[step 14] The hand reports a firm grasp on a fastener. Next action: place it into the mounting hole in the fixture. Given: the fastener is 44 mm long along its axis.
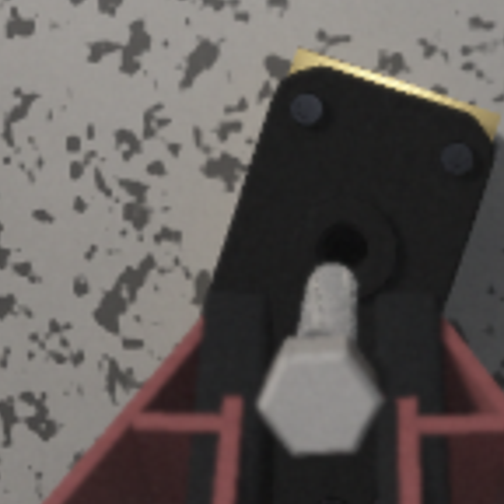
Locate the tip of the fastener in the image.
[332, 286]
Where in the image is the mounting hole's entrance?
[345, 251]
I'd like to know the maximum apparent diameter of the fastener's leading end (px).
49
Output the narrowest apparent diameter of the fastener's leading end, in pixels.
46
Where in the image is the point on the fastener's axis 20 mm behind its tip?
[327, 332]
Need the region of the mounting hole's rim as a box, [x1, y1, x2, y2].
[322, 228, 367, 273]
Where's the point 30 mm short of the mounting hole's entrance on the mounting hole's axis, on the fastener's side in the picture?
[331, 292]
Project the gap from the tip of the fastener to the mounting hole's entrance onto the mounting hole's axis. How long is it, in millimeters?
Can't tell exactly from nearly end-on: about 19 to 39 mm. A side view would help.
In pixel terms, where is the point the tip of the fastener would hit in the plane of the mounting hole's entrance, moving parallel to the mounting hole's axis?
[348, 239]
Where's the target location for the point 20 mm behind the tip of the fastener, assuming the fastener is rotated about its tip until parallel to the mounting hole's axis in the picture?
[319, 324]
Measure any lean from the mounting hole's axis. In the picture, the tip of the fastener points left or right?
left
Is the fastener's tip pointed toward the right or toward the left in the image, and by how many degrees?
Toward the left, 2°
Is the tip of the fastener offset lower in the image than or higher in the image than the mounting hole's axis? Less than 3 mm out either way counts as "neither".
neither
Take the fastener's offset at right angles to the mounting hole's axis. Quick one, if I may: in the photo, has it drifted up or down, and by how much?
Up, 2 mm
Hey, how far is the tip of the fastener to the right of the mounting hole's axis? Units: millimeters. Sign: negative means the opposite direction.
0
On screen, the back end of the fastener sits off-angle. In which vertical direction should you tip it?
Up
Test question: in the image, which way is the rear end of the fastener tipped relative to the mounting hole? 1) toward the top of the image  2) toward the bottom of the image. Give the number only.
2
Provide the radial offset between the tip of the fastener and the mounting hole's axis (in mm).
2
